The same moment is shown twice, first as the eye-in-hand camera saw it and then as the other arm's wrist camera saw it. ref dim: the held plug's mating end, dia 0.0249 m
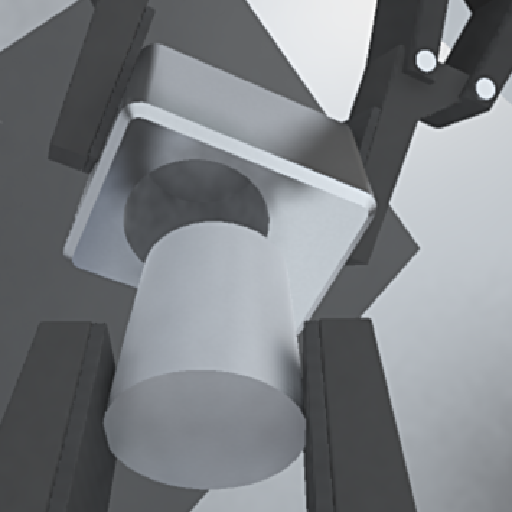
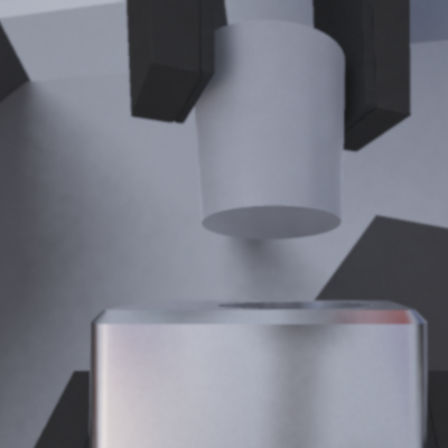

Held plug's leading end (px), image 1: (216, 276)
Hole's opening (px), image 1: (196, 224)
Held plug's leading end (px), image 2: (272, 224)
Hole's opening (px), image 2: (295, 304)
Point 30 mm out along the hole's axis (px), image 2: (295, 125)
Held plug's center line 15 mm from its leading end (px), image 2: (270, 138)
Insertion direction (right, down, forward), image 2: [0.00, 1.00, -0.01]
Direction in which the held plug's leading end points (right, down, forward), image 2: [0.03, 0.99, -0.16]
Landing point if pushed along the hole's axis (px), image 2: (272, 304)
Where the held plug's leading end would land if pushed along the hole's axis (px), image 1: (217, 230)
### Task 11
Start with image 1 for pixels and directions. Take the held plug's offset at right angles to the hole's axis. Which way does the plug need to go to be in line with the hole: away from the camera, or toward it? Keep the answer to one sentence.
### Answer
It needs to go toward the camera.
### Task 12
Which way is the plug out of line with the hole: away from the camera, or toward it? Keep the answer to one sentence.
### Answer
It is out of line away from the camera.
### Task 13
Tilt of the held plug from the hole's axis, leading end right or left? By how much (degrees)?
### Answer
1° right
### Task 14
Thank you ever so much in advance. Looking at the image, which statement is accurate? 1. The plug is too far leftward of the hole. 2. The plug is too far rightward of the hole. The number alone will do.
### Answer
2
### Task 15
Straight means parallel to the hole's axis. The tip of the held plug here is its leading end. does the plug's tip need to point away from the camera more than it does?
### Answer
yes
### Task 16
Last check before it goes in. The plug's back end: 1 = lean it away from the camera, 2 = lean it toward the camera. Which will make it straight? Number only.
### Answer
2
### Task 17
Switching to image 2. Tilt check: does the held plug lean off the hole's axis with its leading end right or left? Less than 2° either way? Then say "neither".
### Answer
neither
